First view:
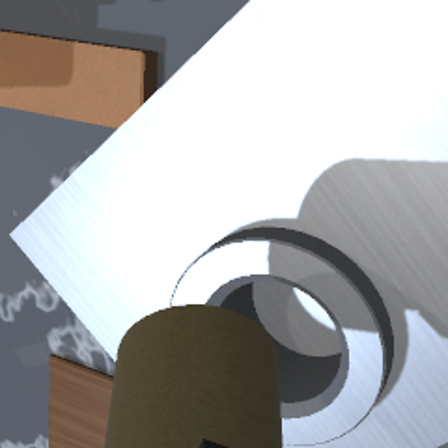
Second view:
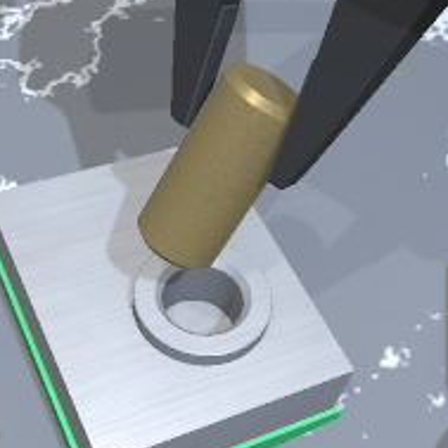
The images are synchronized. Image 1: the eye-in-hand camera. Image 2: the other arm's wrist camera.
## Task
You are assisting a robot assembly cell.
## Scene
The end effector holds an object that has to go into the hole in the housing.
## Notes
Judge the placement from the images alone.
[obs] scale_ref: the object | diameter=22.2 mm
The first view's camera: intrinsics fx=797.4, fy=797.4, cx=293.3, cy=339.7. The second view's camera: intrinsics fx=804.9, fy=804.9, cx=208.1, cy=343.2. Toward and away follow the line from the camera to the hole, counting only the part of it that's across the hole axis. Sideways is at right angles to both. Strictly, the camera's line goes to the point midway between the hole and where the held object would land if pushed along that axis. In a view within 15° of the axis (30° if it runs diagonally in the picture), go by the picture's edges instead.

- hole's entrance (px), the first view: [271, 349]
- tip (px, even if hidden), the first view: [198, 352]
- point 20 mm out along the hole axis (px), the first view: [222, 411]
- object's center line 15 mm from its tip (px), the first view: [195, 437]
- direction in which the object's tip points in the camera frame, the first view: [-0.05, -0.71, 0.70]
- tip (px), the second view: [173, 244]
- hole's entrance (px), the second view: [203, 294]
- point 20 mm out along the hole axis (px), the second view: [212, 250]
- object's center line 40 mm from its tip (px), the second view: [255, 113]
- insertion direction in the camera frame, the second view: [-0.12, 0.52, 0.84]
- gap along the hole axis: 21.0 mm
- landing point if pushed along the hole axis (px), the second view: [166, 292]
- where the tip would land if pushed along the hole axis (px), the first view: [255, 293]
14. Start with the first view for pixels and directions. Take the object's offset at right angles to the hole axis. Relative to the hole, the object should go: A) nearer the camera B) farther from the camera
B
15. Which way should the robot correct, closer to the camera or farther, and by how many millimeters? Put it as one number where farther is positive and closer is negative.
+6.3 mm
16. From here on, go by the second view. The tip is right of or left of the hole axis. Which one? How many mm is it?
left, 10.2 mm
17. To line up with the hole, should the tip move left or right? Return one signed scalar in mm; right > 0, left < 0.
10.2
